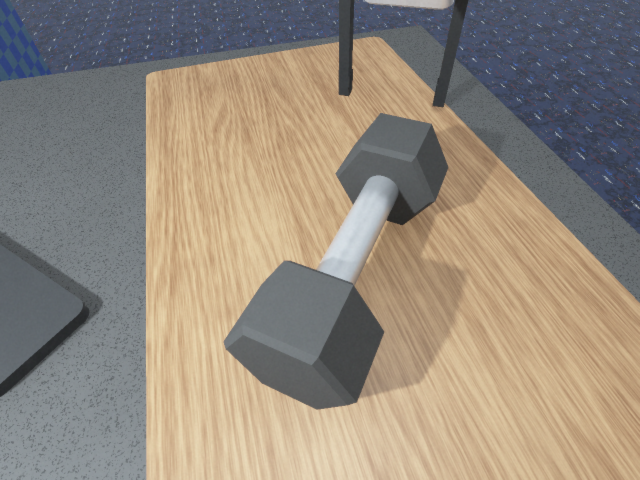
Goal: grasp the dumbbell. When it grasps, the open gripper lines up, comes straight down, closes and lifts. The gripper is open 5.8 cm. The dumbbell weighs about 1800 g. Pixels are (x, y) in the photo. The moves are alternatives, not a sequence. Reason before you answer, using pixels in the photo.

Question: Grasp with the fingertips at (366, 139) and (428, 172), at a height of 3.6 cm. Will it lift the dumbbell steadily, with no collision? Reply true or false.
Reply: Way in: a finger hits the dumbbell at (428, 155).
Answer: false

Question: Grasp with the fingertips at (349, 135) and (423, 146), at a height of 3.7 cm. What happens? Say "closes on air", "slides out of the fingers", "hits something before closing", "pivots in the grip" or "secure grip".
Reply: Way in: clear.
The fingers overlap it by 2.5 cm from their tips.
They meet a corner or a slope.
That's too steep for friction to hold.
Answer: slides out of the fingers
